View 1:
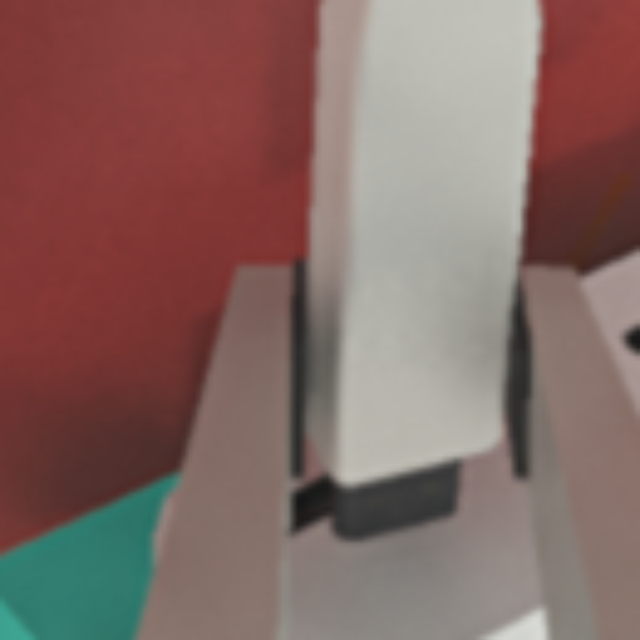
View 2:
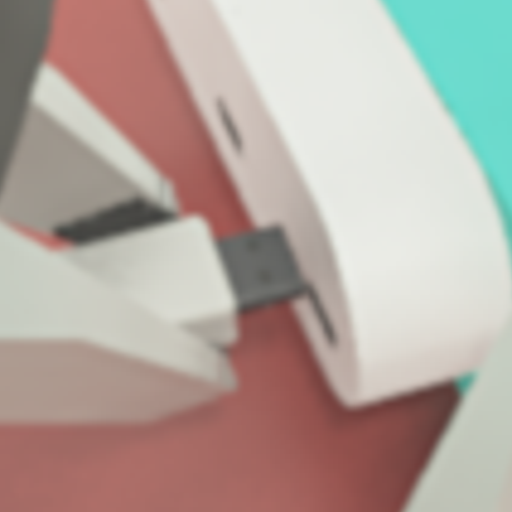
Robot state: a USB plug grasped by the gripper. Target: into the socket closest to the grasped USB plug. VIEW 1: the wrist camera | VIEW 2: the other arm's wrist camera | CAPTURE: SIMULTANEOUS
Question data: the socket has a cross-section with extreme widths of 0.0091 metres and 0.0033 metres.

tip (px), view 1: x=394, y=519
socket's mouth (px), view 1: x=309, y=504
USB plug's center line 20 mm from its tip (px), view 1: x=412, y=270
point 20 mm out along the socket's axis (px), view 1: x=322, y=257
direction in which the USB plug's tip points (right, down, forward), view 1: [-0.05, 0.82, 0.58]
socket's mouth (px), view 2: x=321, y=314
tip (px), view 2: x=293, y=259
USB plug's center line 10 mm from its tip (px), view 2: x=186, y=287
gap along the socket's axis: 1.5 mm
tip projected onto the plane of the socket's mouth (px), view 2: x=309, y=255
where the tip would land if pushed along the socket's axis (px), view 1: x=393, y=536
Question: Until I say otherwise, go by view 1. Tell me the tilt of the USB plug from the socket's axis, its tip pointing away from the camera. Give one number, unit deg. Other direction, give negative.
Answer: 0
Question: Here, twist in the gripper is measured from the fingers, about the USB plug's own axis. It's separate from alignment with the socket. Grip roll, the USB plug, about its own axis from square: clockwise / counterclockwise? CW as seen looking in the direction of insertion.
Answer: counterclockwise
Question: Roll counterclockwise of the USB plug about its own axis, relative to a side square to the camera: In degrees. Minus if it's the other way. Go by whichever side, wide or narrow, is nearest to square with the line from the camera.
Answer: 26
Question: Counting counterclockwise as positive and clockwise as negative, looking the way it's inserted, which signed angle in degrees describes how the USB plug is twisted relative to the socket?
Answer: -14°
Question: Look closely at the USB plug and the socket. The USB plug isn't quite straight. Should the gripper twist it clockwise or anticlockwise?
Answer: anticlockwise
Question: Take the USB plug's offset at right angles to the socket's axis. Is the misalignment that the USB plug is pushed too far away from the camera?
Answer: No
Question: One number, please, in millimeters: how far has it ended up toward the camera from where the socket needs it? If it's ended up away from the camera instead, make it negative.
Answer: +2.4 mm
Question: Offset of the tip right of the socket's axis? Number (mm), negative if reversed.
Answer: 5.3
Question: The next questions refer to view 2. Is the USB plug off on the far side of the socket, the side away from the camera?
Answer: No
